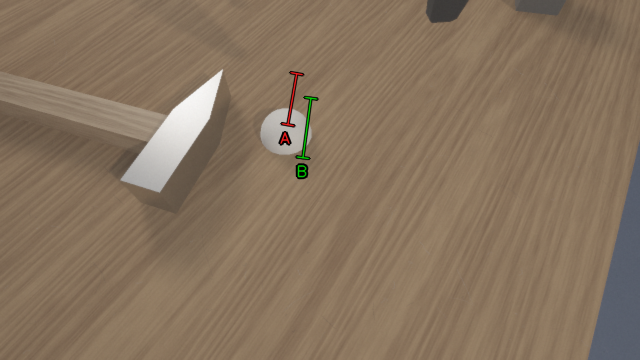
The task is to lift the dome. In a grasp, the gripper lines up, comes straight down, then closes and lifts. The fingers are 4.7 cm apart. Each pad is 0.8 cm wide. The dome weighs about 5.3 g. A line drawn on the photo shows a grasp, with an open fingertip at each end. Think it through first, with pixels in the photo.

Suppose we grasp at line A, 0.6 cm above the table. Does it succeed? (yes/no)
Open fingertips: [287, 124] and [296, 73]
Way in: a finger hits the dome at [283, 115].
Answer: no
